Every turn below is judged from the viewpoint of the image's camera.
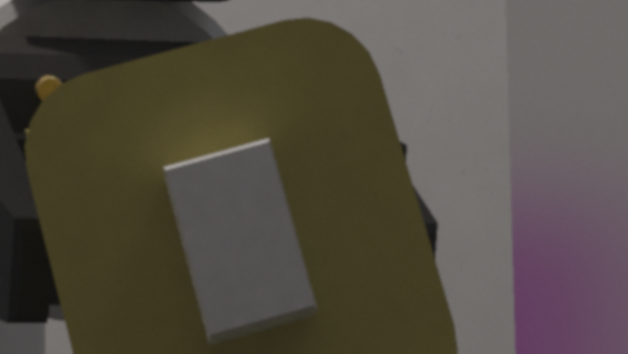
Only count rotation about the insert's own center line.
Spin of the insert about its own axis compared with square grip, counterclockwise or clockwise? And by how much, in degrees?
14 degrees counterclockwise

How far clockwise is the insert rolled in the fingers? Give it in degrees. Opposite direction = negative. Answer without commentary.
-14
